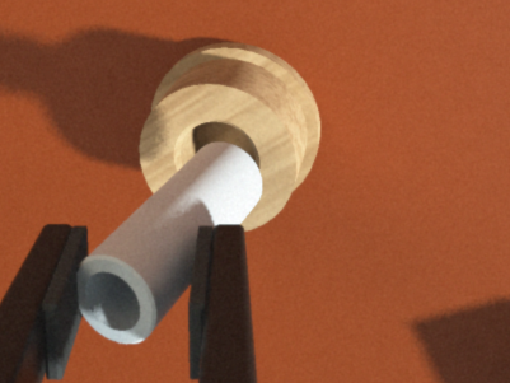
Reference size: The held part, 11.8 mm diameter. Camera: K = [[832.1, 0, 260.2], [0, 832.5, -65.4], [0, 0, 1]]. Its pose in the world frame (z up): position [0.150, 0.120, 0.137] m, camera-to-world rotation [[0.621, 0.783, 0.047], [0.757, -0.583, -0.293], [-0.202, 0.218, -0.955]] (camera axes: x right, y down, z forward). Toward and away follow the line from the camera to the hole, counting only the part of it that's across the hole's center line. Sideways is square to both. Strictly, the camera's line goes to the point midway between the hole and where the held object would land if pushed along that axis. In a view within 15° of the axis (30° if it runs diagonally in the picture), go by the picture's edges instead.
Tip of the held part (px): x=226, y=177
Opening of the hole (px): x=216, y=160
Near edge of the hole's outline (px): x=232, y=129
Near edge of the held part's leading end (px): x=241, y=148
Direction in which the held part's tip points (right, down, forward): [0.40, -0.22, 0.89]
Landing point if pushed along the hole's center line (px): x=241, y=148

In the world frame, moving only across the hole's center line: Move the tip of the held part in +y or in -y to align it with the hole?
-y

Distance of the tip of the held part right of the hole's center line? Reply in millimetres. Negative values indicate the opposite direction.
3

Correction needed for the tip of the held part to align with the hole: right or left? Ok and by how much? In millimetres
3 mm left

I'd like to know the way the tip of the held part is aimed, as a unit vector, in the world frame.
[0.12, 0.17, -0.98]

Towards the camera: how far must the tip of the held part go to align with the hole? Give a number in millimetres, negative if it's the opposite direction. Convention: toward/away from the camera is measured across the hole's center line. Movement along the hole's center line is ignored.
-4

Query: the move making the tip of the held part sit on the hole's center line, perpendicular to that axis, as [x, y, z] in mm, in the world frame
[-0.7, -4.9, 0.0]

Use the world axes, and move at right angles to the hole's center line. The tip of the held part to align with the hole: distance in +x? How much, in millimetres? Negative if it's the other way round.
-1

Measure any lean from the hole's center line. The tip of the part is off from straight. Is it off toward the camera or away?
toward

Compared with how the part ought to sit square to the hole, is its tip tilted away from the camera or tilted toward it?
Toward it

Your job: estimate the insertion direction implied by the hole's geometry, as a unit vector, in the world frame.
[0.00, 0.00, -1.00]

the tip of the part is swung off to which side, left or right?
right

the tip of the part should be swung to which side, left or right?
left
